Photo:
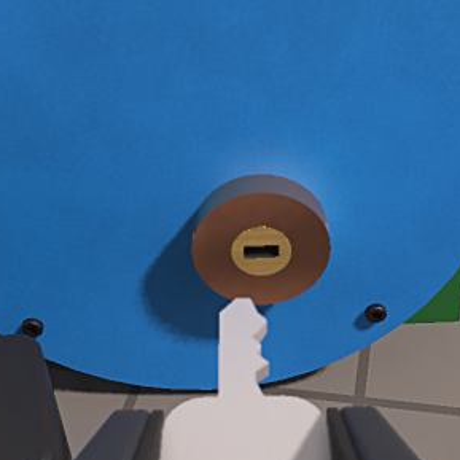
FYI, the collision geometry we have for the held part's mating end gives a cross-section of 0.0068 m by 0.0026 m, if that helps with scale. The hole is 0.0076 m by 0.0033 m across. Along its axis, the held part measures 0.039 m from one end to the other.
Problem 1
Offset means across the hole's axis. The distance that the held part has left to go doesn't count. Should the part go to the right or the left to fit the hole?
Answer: It should go to the right.

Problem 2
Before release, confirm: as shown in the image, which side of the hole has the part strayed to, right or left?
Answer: Left

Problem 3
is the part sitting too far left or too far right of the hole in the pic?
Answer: too far left

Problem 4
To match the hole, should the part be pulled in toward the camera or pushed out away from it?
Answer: Pushed out

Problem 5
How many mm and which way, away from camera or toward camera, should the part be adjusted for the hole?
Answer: 24.0 mm away from the camera.

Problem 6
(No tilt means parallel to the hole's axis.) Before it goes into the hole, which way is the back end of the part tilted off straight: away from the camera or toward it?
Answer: The back end is tilted 3° away from the camera.

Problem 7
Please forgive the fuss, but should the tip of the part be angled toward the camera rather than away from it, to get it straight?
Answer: No
